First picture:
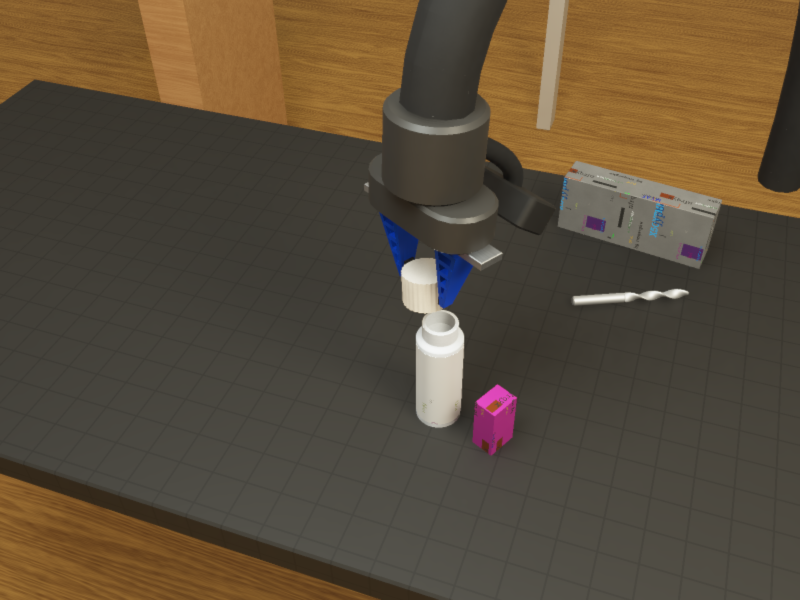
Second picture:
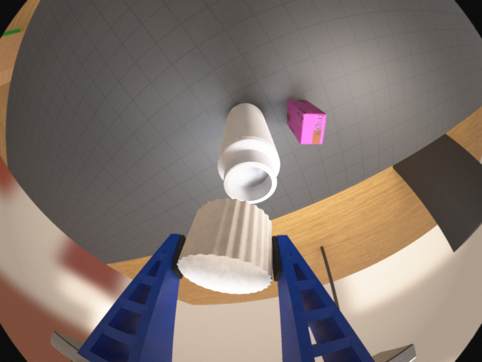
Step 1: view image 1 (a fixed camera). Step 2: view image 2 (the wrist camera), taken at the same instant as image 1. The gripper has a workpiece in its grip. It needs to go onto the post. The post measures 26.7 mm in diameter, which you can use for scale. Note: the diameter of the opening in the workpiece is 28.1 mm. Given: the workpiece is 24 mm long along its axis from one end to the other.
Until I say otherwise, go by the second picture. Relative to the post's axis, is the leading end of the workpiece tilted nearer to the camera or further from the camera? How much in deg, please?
Further, 3°

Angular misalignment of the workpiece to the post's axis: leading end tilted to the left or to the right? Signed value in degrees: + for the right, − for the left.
6

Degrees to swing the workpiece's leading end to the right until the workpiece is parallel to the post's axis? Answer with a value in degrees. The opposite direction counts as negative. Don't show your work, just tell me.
-6

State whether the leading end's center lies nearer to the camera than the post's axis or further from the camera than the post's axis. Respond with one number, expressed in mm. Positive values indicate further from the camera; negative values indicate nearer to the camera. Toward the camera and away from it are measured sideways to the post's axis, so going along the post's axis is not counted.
6.5

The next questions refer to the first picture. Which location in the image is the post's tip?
(440, 321)

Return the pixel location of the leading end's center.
(426, 299)

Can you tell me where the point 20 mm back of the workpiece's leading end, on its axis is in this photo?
(425, 275)

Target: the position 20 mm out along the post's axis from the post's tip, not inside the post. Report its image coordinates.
(440, 301)

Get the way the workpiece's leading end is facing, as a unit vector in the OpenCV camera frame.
[0.04, 0.81, 0.58]

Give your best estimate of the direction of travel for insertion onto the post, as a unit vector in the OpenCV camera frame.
[0.02, 0.74, 0.67]

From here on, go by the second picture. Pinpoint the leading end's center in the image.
(232, 227)

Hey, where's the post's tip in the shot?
(250, 185)

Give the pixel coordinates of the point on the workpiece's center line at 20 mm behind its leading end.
(225, 268)

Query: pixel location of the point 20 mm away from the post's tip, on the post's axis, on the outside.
(252, 216)

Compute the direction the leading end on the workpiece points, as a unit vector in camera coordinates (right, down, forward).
[0.11, -0.57, 0.81]

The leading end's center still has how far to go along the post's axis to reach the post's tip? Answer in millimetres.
20.5 mm

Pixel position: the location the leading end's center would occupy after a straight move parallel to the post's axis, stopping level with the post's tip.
(234, 195)

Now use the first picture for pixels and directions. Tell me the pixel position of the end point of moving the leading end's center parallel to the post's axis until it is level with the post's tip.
(426, 320)
